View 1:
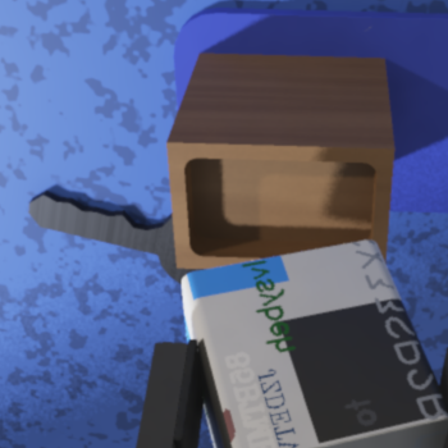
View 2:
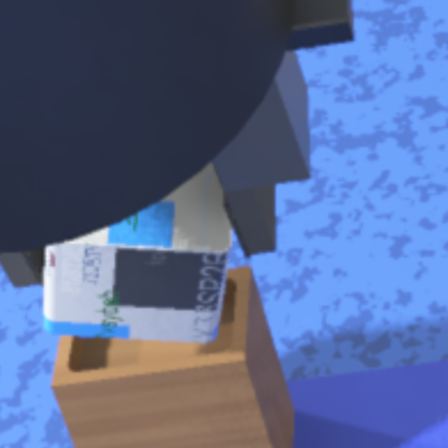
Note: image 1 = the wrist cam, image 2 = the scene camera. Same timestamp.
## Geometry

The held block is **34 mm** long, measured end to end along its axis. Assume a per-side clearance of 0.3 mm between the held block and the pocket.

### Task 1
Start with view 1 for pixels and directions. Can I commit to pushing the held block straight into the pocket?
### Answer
No. Tilt the held block's tail end 19° left and 16° closer to the camera, pivoting on its leading end. Shift the held block 1.4 mm left and 6.5 mm closer to the camera. Then slide it straight in.
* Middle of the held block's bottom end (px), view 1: x=280, y=292
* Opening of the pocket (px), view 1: x=280, y=211
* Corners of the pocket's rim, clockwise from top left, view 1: x=183, y=157, x=377, y=163, x=371, y=261, x=190, y=256
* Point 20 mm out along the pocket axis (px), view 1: x=273, y=274
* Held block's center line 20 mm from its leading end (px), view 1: x=313, y=391
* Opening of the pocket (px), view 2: x=153, y=324
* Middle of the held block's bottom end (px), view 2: x=134, y=292
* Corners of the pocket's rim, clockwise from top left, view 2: x=79, y=298, x=237, y=276, x=231, y=351, x=65, y=373
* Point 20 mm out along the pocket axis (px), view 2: x=127, y=250
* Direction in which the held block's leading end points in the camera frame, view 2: [-0.12, 0.68, 0.72]
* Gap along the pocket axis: 15.4 mm
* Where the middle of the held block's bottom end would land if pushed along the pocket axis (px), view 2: x=153, y=349
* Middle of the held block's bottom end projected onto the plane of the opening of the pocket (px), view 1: x=284, y=243
